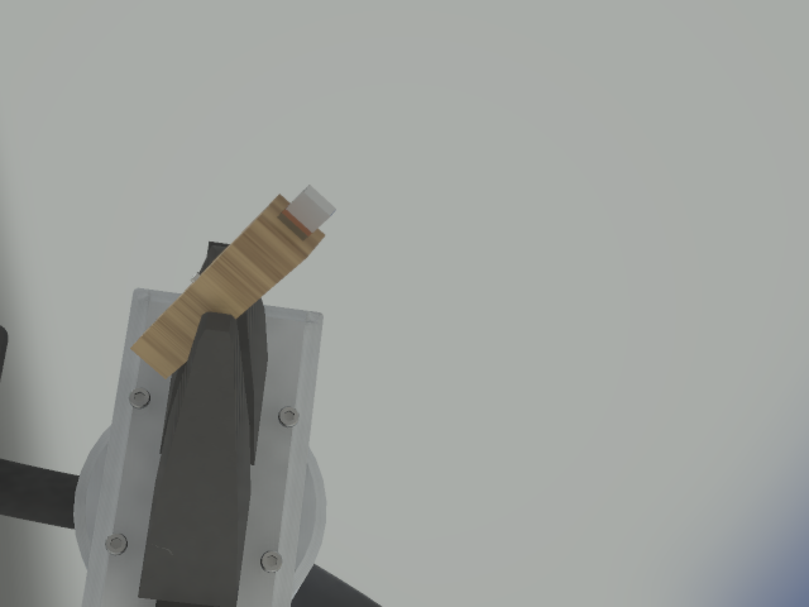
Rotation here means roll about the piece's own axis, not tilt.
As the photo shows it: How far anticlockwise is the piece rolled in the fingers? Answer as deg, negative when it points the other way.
-30.6
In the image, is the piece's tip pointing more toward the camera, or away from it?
toward
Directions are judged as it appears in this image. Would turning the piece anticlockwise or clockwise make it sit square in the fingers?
anticlockwise
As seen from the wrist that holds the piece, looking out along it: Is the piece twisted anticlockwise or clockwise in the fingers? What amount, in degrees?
30.6 degrees anticlockwise
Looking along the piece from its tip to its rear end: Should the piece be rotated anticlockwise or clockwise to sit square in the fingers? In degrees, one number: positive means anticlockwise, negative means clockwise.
30.6
